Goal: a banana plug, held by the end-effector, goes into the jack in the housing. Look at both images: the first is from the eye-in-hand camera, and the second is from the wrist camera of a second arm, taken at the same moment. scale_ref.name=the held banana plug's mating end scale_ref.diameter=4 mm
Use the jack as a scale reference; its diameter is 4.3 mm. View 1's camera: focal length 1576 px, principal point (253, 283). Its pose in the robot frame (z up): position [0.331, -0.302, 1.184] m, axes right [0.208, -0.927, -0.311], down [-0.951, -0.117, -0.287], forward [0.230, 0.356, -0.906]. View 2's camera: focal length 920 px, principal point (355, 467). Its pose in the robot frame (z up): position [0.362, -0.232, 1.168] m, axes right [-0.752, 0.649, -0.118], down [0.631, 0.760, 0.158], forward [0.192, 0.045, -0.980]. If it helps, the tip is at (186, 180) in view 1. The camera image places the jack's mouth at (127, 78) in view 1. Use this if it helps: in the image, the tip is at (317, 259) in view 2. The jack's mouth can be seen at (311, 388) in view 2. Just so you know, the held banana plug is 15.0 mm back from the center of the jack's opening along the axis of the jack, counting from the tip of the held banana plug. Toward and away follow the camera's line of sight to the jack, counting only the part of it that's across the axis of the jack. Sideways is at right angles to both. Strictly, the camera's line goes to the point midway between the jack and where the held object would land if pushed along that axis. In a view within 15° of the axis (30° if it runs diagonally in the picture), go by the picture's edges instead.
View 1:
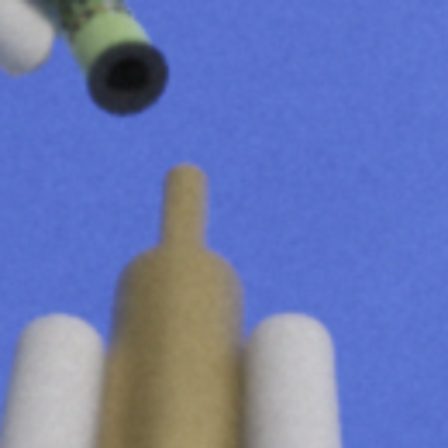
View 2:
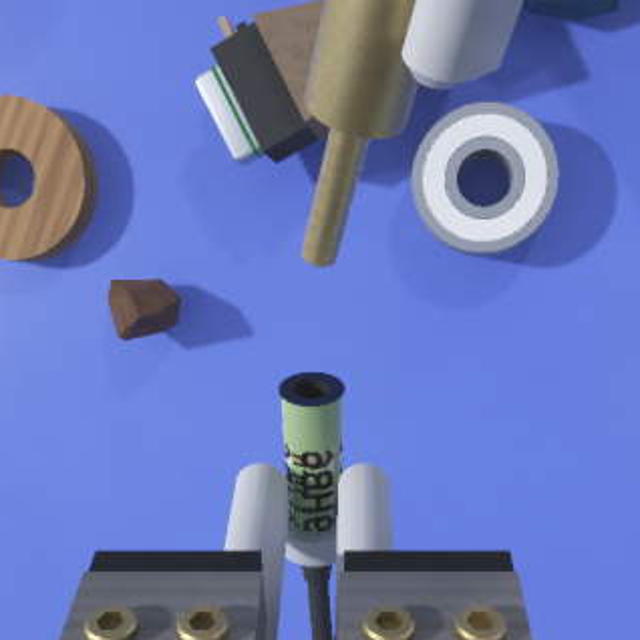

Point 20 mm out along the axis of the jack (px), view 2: (306, 225)
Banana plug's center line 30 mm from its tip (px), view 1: (173, 394)
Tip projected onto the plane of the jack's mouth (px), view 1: (139, 102)
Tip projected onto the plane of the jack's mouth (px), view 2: (320, 377)
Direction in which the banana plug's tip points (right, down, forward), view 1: [-0.01, -0.56, 0.83]

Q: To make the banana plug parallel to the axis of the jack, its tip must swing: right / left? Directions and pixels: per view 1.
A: Left
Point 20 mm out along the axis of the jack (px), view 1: (190, 184)

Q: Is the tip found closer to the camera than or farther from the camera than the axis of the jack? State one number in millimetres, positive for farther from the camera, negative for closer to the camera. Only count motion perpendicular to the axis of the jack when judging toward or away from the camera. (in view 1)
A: +2.9

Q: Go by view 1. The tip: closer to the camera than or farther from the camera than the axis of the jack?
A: Farther

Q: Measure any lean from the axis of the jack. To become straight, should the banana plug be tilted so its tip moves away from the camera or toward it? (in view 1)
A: It should be tilted so its tip moves toward the camera.

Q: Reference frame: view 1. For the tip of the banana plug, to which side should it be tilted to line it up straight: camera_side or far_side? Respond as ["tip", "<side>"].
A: ["tip", "camera_side"]
